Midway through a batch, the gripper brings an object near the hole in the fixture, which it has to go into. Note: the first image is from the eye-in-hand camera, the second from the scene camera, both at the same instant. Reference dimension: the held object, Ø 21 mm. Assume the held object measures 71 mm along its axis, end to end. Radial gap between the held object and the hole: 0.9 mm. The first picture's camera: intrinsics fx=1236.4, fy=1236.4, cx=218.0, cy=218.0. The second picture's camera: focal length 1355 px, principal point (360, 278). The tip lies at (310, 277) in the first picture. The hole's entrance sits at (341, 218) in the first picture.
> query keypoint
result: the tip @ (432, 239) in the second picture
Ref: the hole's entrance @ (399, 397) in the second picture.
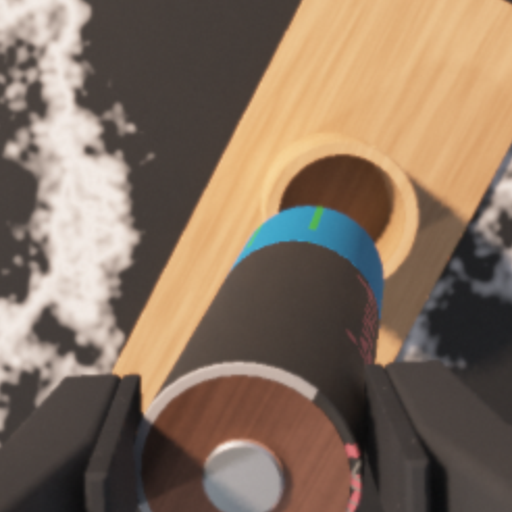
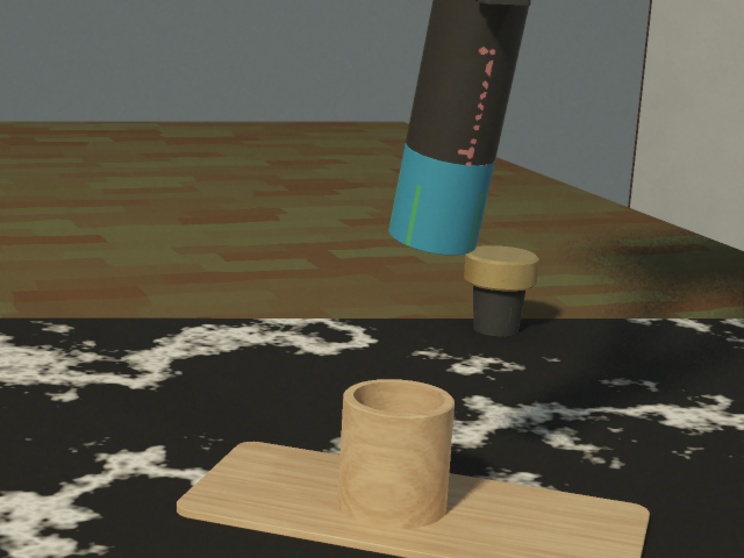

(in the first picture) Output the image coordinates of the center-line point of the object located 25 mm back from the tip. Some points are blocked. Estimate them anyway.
(293, 328)
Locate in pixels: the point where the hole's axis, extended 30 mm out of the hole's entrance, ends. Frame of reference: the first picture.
(357, 240)
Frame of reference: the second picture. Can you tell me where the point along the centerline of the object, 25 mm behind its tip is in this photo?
(453, 137)
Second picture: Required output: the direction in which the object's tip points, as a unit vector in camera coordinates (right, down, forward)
[-0.17, 0.92, 0.36]
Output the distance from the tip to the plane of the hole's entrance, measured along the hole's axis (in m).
0.0422 m
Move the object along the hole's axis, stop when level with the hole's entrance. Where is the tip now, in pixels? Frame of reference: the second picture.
(420, 407)
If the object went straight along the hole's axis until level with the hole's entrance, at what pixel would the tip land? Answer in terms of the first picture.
(297, 238)
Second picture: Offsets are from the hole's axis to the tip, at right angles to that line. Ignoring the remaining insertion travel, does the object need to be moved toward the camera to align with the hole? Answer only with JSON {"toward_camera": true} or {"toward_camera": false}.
{"toward_camera": false}
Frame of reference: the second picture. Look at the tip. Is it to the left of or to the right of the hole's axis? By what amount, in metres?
right, 0.0054 m
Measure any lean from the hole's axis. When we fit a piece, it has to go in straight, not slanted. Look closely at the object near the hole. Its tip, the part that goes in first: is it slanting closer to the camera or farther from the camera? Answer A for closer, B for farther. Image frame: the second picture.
B
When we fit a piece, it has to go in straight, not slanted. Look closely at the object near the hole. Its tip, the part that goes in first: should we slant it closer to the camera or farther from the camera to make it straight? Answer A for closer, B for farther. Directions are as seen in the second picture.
A
